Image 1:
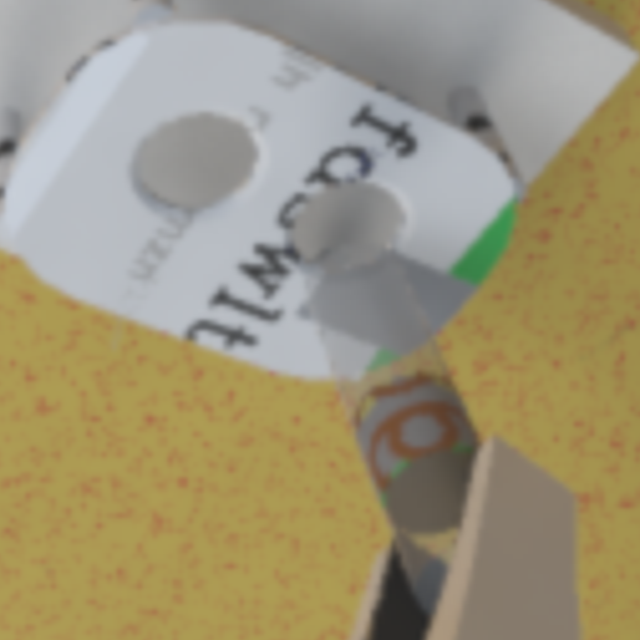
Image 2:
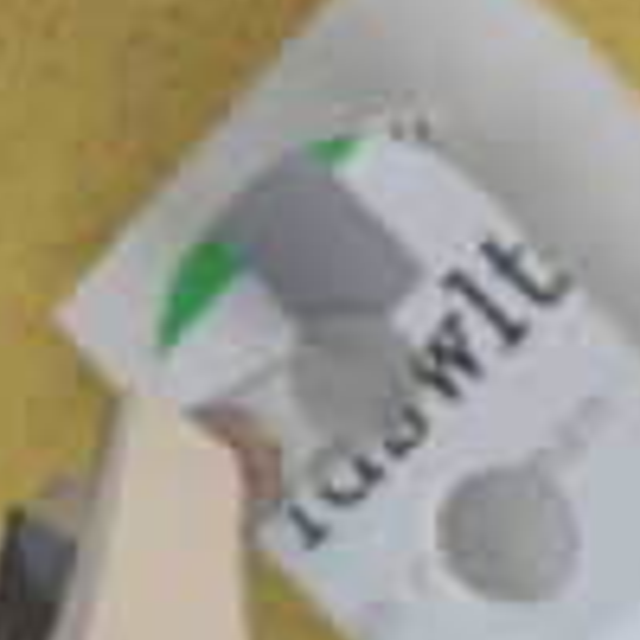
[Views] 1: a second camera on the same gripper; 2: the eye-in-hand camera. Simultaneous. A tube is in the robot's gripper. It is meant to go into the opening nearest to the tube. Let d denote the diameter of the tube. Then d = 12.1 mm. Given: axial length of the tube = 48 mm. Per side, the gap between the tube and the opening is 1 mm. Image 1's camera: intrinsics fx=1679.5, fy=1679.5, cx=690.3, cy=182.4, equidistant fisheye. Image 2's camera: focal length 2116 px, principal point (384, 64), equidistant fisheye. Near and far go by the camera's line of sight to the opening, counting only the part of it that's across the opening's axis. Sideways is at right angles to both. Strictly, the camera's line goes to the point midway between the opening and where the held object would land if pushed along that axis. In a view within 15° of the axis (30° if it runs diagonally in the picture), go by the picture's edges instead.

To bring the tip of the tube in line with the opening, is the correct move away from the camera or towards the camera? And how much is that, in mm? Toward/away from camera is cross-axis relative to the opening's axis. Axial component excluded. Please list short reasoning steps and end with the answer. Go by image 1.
Image 1: tip at (353, 281), opening at (349, 231)
Image 2: tip at (329, 402), opening at (347, 379)
Let g be the gap along the axis, d the offset away from image 1's camera, and s the offset to the right in image 1
s ≈ -1.5 mm
In image 1 it looks 5.6 mm out along the axis: 0.67 g + 0.74 d = 5.6
In image 2 it looks 1.2 mm across the axis (down is positive): -0.94 d - 0.35 s = 1.2
Solving: g = 9.2 mm, d = -0.7 mm
Answer: away, 0.7 mm
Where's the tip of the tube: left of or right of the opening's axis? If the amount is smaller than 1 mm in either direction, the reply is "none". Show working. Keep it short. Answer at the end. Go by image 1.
Tip at (353, 281), opening at (349, 231)
Gap along the axis ≈ 9.3 mm
Pushed straight in, it lands at (336, 231)
Its miss has a component of 12.5 px left
Scale that way ≈ 8.17 px/mm
Offset = 12.5 / 8.17 = 1.5 mm
Answer: left
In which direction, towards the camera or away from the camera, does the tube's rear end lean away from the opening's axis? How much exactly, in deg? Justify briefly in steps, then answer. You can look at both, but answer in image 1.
Tip at (353, 281)
30 mm back along its center line: (422, 452)
If it were straight, that would be at (419, 466)
The difference has a component of 12.2 px towards the camera
At about 6.12 px/mm, that's 12.2 / 6.12 = 2.0 mm
Its rear end leans asin(2.0 / 30) = 4° that way, so its tip points away from the camera
Answer: towards, 4°
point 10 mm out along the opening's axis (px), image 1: (368, 285)
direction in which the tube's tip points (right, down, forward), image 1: [-0.39, -0.55, 0.74]
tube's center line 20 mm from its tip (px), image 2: (242, 457)
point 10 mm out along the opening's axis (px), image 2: (311, 396)
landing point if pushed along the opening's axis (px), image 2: (362, 385)
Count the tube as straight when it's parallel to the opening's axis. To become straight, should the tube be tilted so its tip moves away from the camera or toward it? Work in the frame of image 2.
It should be tilted so its tip moves away from the camera.
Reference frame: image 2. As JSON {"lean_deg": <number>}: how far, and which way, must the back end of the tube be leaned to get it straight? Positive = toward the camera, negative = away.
{"lean_deg": 3}
